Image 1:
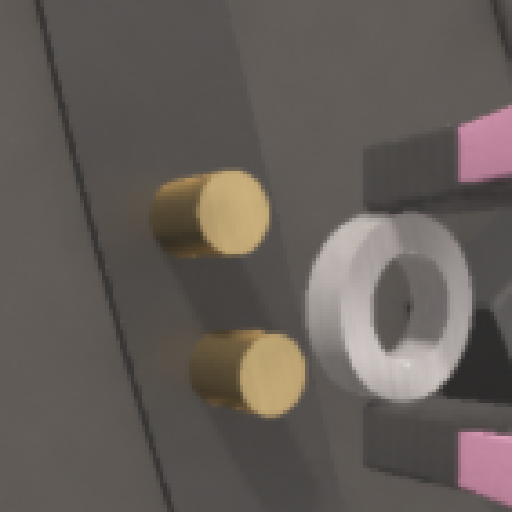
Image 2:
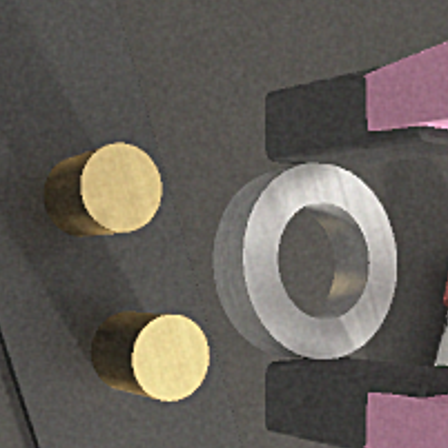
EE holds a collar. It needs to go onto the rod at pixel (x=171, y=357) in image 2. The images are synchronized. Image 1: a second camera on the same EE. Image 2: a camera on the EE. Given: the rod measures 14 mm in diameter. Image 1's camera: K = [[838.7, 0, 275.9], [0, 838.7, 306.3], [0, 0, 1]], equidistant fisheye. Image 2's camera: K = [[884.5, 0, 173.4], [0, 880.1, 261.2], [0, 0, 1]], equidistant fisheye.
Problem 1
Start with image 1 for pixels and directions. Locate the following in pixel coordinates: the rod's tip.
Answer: [234, 212]
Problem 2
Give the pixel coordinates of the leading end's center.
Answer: [374, 304]
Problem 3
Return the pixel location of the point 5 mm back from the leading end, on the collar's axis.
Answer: [401, 307]
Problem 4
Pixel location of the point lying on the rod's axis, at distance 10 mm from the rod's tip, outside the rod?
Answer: [271, 207]
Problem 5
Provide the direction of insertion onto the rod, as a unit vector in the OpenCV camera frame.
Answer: [-0.61, -0.02, 0.79]
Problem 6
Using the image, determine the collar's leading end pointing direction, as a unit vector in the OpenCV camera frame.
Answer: [-0.61, -0.05, 0.79]
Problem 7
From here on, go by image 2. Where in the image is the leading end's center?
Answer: [291, 263]
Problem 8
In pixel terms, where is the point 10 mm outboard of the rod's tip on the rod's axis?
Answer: [204, 362]
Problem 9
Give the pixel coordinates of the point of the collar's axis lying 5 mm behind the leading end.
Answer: [316, 261]
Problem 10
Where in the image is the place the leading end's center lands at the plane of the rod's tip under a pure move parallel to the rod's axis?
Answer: [168, 267]
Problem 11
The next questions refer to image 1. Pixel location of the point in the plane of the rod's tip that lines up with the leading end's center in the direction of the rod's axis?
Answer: [235, 300]
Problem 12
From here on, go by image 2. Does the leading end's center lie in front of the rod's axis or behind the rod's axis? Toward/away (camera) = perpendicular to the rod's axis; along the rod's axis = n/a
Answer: In front
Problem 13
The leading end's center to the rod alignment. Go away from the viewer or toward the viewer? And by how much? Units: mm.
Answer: Away, 1.5 mm
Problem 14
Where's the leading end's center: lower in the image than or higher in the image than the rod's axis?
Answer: Higher
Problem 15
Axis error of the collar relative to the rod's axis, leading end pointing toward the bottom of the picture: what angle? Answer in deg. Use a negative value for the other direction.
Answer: 2
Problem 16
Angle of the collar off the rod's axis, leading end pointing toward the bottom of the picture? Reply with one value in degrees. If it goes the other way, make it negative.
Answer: 2
